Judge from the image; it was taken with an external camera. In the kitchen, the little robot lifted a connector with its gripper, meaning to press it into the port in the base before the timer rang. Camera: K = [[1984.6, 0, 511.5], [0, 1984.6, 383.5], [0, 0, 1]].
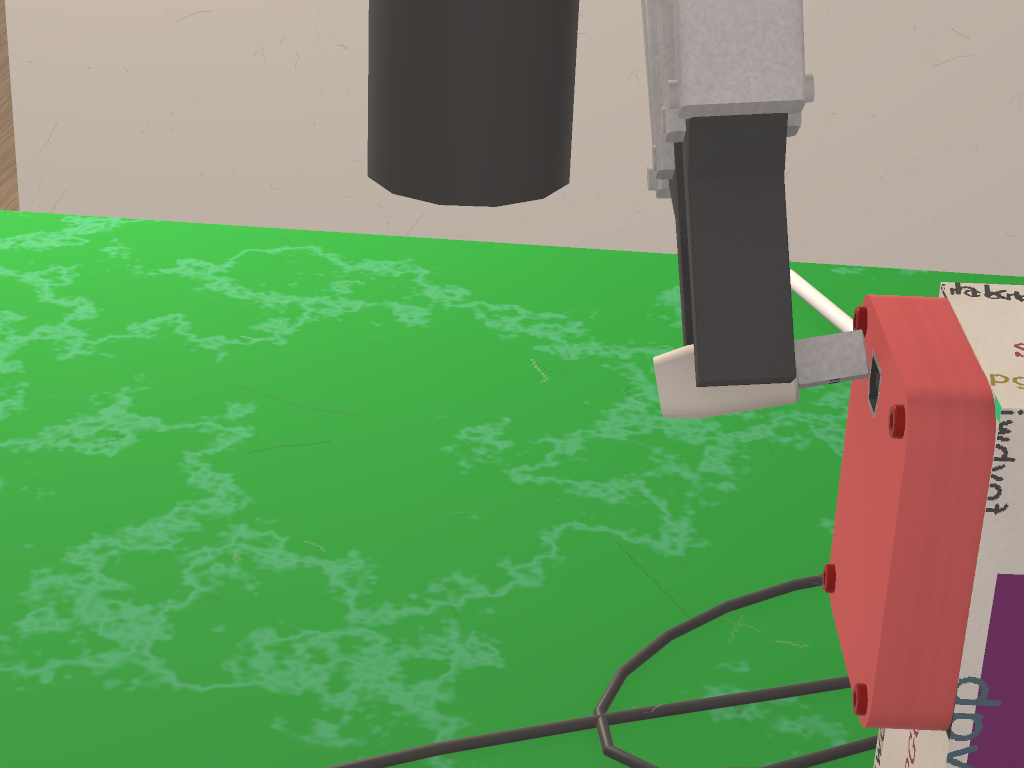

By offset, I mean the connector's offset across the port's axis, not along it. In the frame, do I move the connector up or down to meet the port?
down

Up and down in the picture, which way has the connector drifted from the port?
Up

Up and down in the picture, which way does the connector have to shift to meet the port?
Down

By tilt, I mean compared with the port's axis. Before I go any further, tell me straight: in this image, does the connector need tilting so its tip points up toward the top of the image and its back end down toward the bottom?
No

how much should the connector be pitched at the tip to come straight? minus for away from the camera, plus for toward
-6°

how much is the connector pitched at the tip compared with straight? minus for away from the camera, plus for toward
+6°

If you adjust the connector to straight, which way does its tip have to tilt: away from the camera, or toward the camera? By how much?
Away from the camera, 6 degrees

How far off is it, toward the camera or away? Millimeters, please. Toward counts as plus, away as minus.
+2.2 mm

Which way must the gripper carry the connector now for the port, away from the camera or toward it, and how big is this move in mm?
Away from the camera, 2.2 mm.
